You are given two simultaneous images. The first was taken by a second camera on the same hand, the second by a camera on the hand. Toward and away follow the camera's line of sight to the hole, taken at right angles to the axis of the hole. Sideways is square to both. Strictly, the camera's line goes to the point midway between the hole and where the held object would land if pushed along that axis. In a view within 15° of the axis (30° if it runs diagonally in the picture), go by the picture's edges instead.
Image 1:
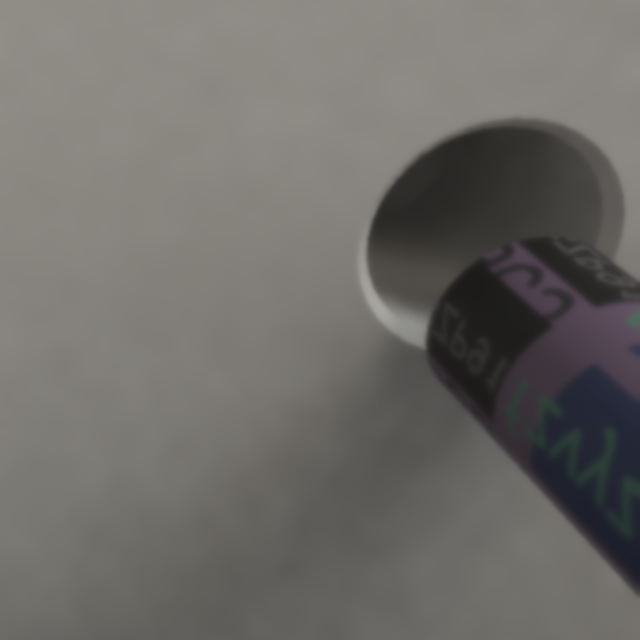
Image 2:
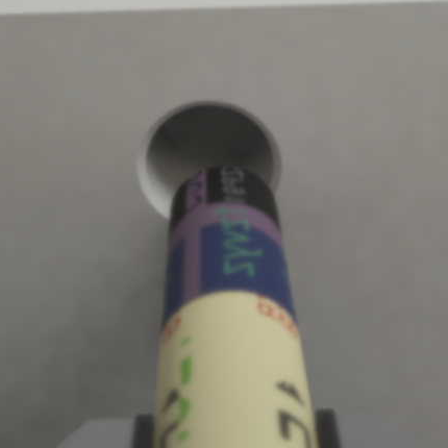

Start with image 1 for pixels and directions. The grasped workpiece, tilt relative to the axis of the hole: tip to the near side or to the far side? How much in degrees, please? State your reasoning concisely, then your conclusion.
Tip at (520, 319)
10 mm back along its center line: (604, 397)
If it were straight, that would be at (600, 390)
The difference has a component of 8.1 px to the far side
At about 12.31 px/mm, that's 8.1 / 12.31 = 0.7 mm
Its rear end leans asin(0.7 / 10) = 4° that way, so its tip points to the near side
Answer: near side, 4 degrees
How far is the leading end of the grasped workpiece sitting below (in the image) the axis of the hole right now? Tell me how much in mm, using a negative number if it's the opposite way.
2.9
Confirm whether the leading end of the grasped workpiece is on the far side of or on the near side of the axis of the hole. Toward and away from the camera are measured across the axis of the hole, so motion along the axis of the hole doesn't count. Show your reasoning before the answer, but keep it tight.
Image 1: tip at (520, 319), hole at (490, 240)
Image 2: tip at (223, 212), hole at (209, 168)
Let g be the gap along the axis, d the offset away from image 1's camera, and s the offset downward in image 1
s ≈ 2.9 mm
In image 1 it looks 5.3 mm out along the axis: 0.62 g + 0.79 d - 0.02 s = 5.3
In image 2 it looks 2.4 mm across the axis (right is positive): 0.84 d - 0.54 s = 2.4
Solving: g = 2.6 mm, d = 4.7 mm
Answer: far side
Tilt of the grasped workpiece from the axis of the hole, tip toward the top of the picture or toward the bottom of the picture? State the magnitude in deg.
up, 1 degree
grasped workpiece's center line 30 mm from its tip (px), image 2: (231, 371)
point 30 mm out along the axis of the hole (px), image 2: (198, 297)
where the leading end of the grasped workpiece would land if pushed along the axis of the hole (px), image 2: (224, 203)
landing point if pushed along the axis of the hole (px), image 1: (500, 302)
